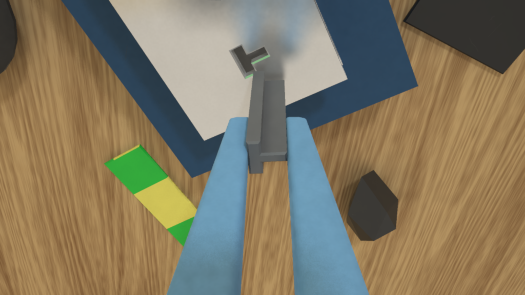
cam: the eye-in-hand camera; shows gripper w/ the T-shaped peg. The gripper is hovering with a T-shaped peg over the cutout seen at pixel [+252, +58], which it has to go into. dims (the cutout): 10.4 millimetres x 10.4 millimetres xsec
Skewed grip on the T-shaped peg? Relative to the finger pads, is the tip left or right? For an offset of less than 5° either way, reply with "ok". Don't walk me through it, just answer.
ok
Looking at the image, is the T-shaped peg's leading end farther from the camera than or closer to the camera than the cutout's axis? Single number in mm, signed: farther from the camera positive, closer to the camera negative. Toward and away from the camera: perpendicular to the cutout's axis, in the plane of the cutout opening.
8
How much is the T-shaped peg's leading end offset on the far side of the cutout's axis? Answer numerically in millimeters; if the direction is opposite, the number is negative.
8
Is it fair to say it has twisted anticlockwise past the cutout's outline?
No
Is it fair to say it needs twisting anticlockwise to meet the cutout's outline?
Yes
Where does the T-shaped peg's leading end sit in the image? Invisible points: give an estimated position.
(269, 83)
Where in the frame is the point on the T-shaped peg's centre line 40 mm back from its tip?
(267, 149)
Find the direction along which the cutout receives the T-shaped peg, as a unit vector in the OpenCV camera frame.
[0.03, -0.55, 0.84]
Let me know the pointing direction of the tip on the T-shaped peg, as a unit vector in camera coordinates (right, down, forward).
[0.03, -0.55, 0.84]
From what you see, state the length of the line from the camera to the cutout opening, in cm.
14.8 cm
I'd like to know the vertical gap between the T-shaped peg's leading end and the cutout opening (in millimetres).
2 mm
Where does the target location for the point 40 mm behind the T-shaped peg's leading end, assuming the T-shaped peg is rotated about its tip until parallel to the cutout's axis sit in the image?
(267, 149)
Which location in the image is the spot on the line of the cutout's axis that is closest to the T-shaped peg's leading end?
(251, 60)
